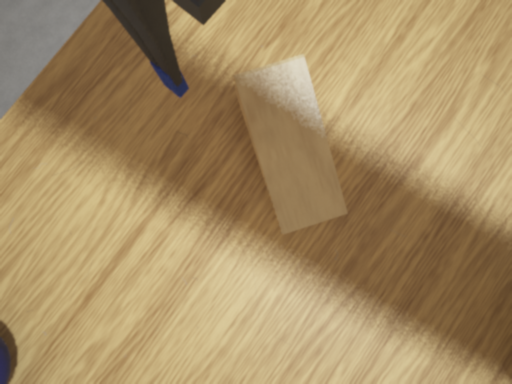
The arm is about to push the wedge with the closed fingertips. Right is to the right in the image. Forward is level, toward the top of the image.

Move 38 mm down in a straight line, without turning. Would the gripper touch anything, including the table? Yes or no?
Yes
